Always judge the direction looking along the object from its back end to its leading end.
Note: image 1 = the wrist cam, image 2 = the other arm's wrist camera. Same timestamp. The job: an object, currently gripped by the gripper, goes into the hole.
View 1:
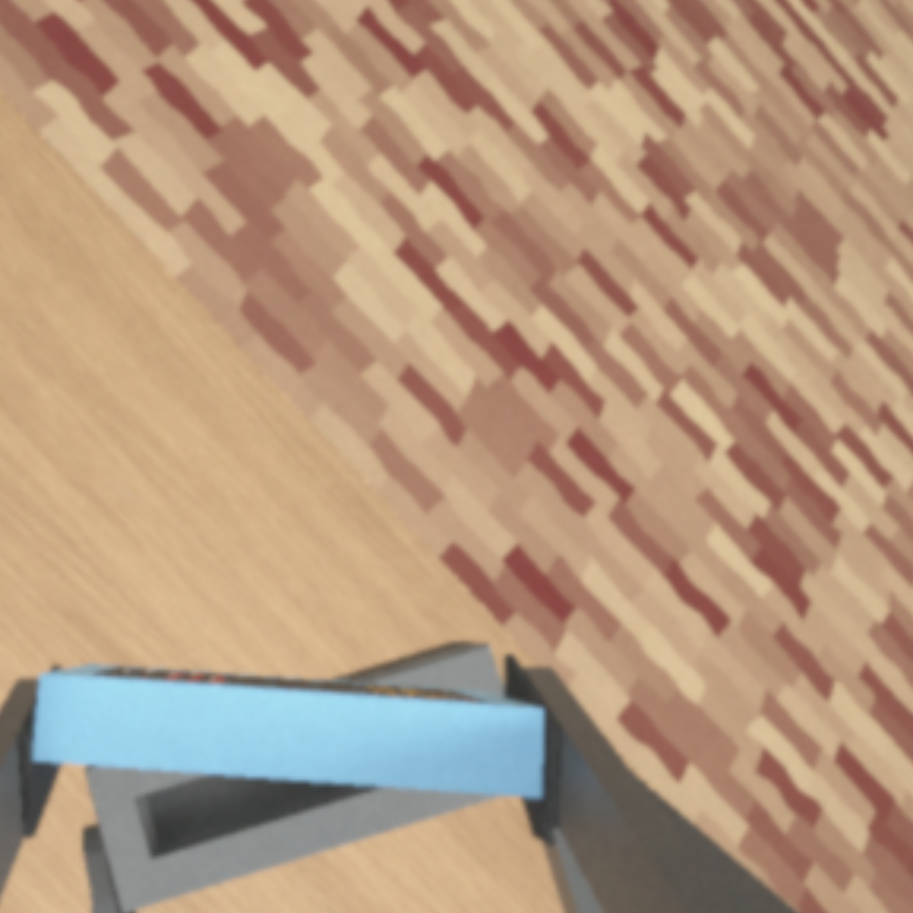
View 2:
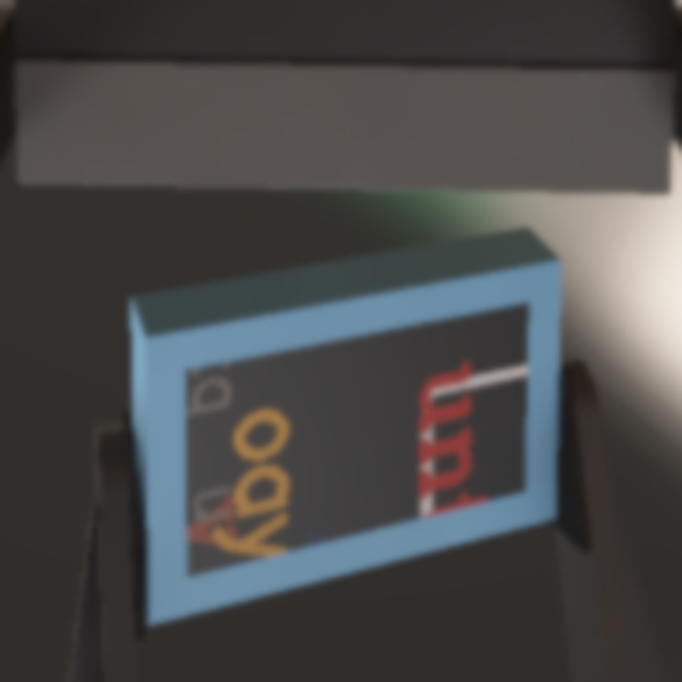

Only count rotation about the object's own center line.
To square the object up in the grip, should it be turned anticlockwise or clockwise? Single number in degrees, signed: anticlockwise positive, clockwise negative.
5
